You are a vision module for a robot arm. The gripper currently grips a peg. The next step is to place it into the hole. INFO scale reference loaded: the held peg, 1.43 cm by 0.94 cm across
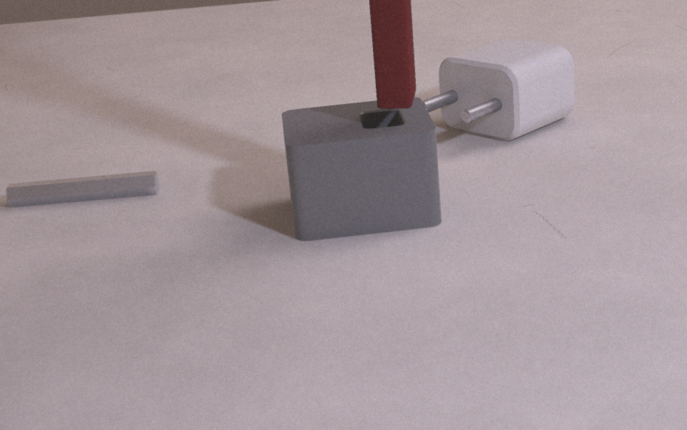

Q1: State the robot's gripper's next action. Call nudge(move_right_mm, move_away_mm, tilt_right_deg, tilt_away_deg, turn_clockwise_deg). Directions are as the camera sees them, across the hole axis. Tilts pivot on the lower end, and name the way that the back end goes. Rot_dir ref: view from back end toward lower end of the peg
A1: nudge(-4.8, 3.2, 0, 7, -14)
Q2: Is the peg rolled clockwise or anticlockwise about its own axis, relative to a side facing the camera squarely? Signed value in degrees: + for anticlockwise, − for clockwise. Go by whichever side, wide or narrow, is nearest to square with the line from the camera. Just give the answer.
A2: -8
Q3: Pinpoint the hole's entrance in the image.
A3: [381, 118]
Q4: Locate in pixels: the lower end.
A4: [397, 98]
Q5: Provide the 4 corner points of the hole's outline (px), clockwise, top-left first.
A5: [358, 112], [398, 108], [405, 124], [363, 129]
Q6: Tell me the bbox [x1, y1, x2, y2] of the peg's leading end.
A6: [376, 88, 416, 109]
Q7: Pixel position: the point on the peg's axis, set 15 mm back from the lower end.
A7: [393, 47]
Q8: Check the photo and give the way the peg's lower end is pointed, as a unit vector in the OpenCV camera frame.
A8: [0.09, 0.88, 0.47]
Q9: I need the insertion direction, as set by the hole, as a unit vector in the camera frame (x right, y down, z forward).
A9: [0.09, 0.93, 0.36]
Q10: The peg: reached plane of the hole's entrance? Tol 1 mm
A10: No
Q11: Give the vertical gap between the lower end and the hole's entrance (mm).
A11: 6 mm
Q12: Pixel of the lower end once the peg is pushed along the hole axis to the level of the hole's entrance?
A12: [398, 120]
